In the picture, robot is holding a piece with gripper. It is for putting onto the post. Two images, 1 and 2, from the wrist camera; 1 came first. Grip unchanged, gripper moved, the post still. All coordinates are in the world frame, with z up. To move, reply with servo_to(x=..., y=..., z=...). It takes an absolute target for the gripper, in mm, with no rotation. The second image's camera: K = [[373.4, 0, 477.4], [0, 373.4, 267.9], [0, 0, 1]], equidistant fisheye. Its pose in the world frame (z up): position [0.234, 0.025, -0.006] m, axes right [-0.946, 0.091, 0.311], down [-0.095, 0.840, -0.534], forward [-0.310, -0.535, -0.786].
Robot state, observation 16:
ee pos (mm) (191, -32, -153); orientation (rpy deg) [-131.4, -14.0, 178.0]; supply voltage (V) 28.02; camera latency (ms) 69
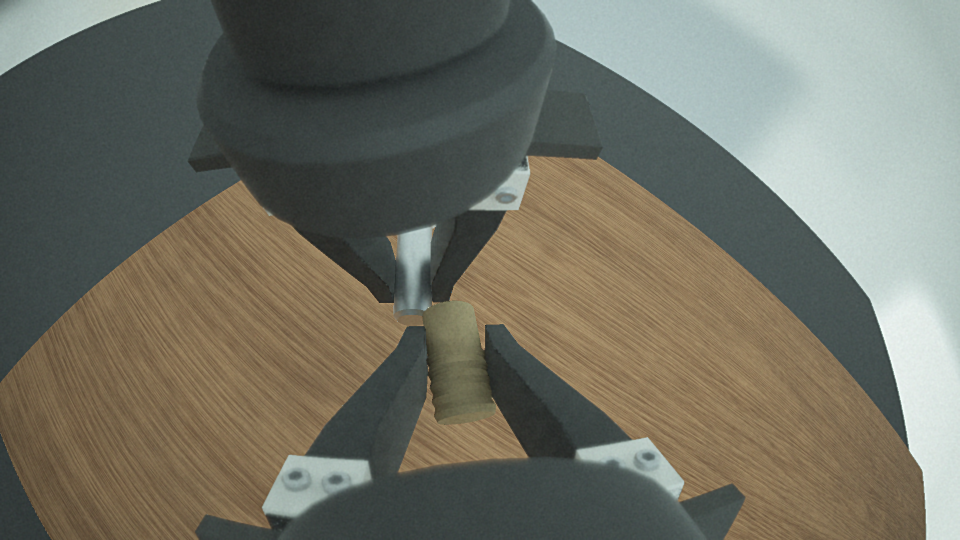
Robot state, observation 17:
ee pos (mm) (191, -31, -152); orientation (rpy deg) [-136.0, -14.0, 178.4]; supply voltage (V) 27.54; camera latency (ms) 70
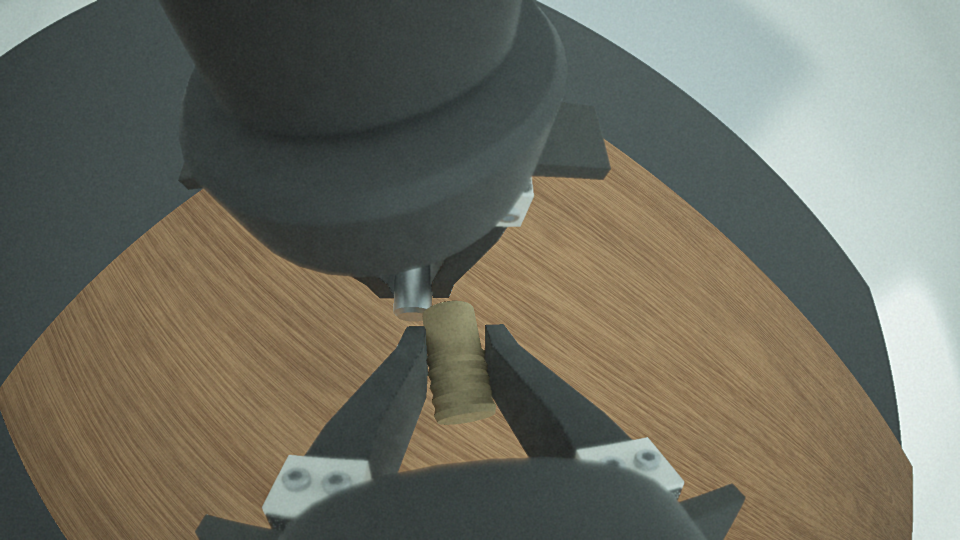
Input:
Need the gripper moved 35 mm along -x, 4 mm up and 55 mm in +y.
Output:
servo_to(x=156, y=24, z=-148)
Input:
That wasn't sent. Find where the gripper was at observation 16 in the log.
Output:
(191, -32, -153)
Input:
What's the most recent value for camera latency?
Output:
70 ms
